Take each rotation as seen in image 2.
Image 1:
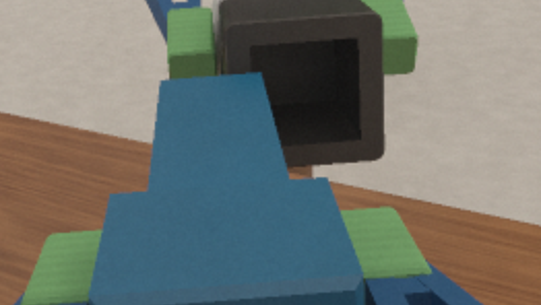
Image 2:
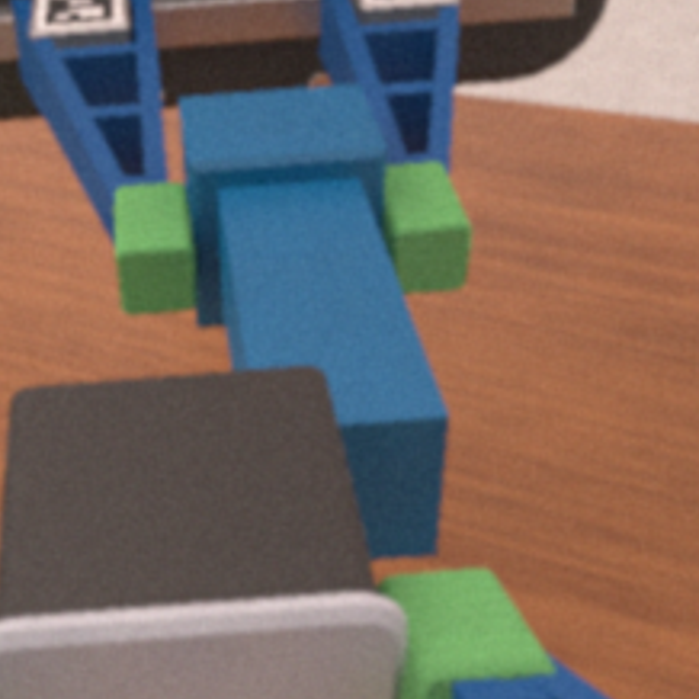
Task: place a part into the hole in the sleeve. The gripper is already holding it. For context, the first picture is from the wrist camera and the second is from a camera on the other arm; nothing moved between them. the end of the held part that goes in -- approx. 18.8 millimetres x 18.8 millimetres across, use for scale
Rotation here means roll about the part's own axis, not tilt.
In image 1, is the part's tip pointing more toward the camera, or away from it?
Away
